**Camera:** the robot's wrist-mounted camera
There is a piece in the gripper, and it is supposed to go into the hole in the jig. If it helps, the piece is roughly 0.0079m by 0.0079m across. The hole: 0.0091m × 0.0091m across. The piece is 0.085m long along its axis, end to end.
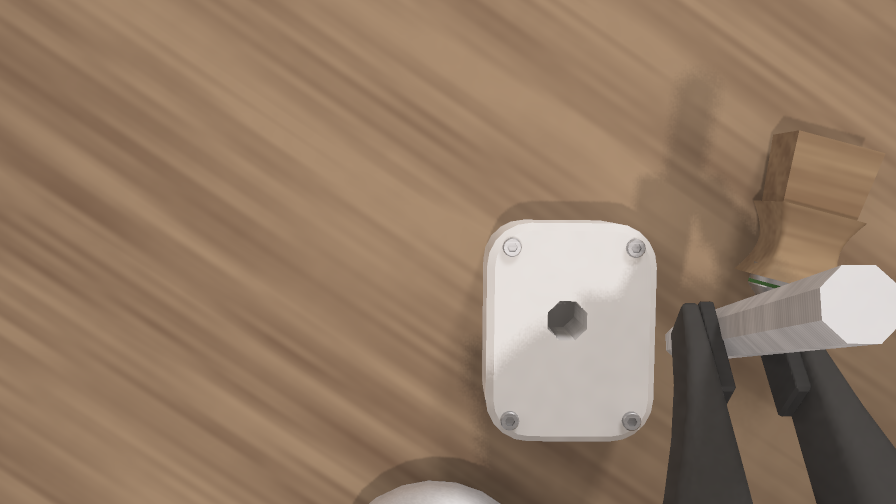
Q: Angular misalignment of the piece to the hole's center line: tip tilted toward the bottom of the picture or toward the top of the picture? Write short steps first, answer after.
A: Tip at (685, 342)
50 mm back along its center line: (757, 326)
If it were straight, that would be at (790, 409)
The difference has a component of 80.1 px toward the top of the picture
At about 6.93 px/mm, that's 80.1 / 6.93 = 11.6 mm
Its tail end leans asin(11.6 / 50) = 13° that way, so its tip points toward the bottom of the picture
Answer: Down
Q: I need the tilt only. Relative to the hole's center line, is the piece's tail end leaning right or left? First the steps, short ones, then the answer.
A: Tip at (685, 342)
50 mm back along its center line: (757, 326)
If it were straight, that would be at (790, 409)
The difference has a component of 30.8 px left
At about 6.97 px/mm, that's 30.8 / 6.97 = 4.4 mm
Its tail end leans asin(4.4 / 50) = 5° that way, so its tip points right
Answer: Left
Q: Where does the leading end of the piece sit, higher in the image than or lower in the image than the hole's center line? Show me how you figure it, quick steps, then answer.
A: Tip at (685, 342), hole at (567, 320)
Gap along the axis ≈ 20.0 mm
Pushed straight in, it lands at (659, 325)
Its miss has a component of 5.1 px toward the bottom of the picture
Scale that way ≈ 4.33 px/mm
Offset = 5.1 / 4.33 = 1.2 mm
Answer: Lower
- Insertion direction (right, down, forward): [-0.02, -0.07, 1.00]
